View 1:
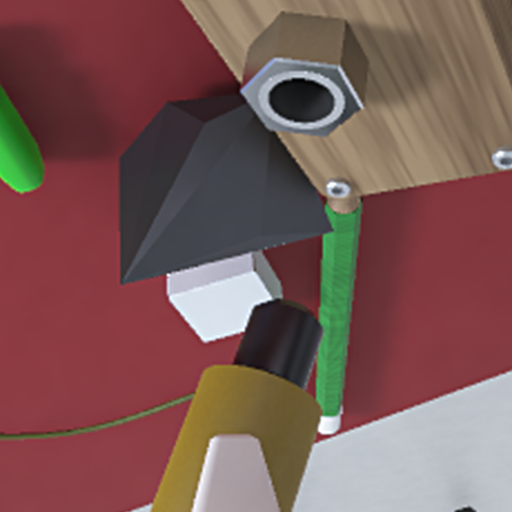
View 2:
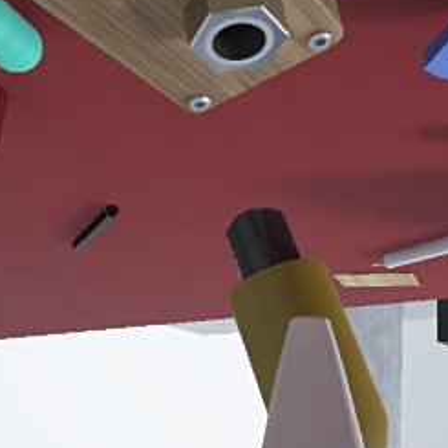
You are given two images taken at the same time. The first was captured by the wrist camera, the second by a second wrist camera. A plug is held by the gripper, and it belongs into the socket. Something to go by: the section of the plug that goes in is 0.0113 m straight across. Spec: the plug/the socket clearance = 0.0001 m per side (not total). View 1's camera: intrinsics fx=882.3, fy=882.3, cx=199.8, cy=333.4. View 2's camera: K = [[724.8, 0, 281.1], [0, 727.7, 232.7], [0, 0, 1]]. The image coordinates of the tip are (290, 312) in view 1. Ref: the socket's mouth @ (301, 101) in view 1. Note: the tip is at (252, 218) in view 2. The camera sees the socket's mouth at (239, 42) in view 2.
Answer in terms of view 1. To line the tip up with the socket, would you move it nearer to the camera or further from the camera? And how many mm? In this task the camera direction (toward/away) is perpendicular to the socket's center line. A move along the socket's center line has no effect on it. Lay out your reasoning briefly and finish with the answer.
View 1: tip at (290, 312), socket at (301, 101)
View 2: tip at (252, 218), socket at (239, 42)
Let g be the gap along the axis, d the offset away from view 1's camera, and s the offset to the right in view 1
s ≈ 3.3 mm
In view 1 it looks 30.6 mm out along the axis: 0.77 g + 0.64 d - 0.01 s = 30.6
In view 2 it looks 31.1 mm out along the axis: 0.76 g - 0.65 d - 0.03 s = 31.1
Solving: g = 40.4 mm, d = -0.8 mm
Final answer: 0.8 mm further

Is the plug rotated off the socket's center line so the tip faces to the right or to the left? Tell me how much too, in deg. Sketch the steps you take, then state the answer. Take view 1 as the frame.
Tip at (290, 312)
10 mm back along its center line: (270, 371)
If it were straight, that would be at (282, 373)
The difference has a component of 12.0 px to the left
At about 6.89 px/mm, that's 12.0 / 6.89 = 1.7 mm
Its tail end leans asin(1.7 / 10) = 10° that way, so its tip points to the right
Final answer: 10° right

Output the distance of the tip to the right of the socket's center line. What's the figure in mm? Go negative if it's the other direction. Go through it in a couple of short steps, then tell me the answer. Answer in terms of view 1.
Tip at (290, 312), socket at (301, 101)
Gap along the axis ≈ 40.4 mm
Pushed straight in, it lands at (320, 100)
Its miss has a component of 19.3 px to the right
Scale that way ≈ 5.92 px/mm
Offset = 19.3 / 5.92 = 3.3 mm
Final answer: 3.3

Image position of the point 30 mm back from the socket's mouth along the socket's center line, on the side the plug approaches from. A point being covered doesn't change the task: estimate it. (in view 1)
(278, 252)

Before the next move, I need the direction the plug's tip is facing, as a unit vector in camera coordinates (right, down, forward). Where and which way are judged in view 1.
[0.34, -0.86, 0.38]

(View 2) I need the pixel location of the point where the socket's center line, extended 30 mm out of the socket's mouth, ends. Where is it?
(261, 165)

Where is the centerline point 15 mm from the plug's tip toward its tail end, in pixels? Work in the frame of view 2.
(279, 290)

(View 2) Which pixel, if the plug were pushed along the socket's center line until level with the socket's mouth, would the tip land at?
(223, 46)

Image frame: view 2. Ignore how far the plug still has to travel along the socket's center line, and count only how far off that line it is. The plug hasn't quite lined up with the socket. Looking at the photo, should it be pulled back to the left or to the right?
It should be pulled back to the right.

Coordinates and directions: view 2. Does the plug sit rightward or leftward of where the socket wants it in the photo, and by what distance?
Leftward, 3.3 mm

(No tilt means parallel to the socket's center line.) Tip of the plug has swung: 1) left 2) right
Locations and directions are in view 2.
1
